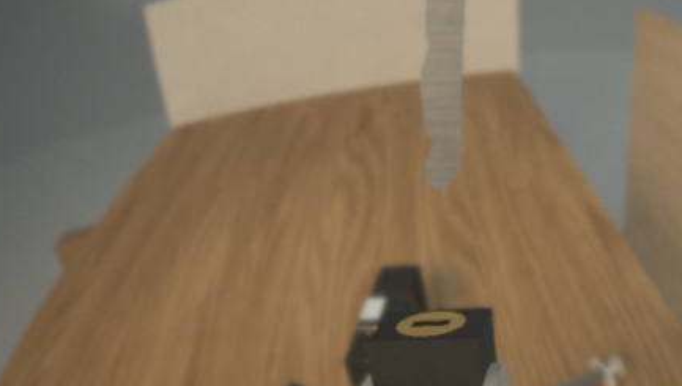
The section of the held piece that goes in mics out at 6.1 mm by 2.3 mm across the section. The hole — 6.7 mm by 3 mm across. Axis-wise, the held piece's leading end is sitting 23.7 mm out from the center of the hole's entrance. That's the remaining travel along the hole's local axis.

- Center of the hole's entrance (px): [431, 323]
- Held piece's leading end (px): [439, 188]
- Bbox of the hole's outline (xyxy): [410, 319, 451, 327]
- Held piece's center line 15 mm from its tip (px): [440, 85]
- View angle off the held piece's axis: 80°
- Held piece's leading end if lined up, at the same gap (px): [415, 184]
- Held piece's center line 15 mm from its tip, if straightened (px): [432, 85]
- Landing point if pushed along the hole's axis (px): [455, 340]
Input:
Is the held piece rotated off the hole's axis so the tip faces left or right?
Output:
Left
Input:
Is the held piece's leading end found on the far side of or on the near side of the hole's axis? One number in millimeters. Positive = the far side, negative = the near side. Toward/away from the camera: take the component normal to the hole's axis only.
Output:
-9.8
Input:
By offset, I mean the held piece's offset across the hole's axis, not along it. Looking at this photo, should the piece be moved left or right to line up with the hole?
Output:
It should be moved left.
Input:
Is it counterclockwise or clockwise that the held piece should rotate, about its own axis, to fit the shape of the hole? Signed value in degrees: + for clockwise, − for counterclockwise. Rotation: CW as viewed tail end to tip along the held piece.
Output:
14
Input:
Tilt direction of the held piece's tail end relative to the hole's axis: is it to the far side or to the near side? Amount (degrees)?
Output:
Near side, 4°
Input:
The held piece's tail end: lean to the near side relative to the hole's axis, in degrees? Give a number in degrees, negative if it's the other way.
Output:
4
